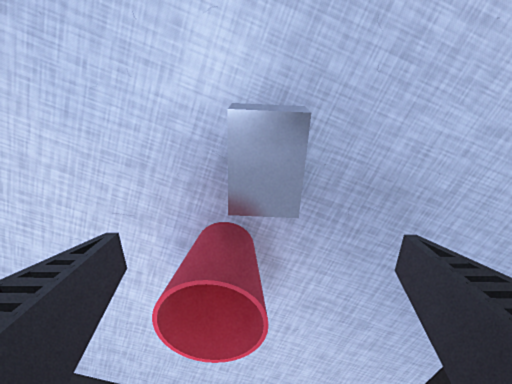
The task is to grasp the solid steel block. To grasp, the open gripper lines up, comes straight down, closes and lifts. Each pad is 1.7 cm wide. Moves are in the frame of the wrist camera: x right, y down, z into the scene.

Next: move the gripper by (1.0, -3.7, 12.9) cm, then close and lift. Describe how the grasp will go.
It's held firmly, and lifts cleanly.
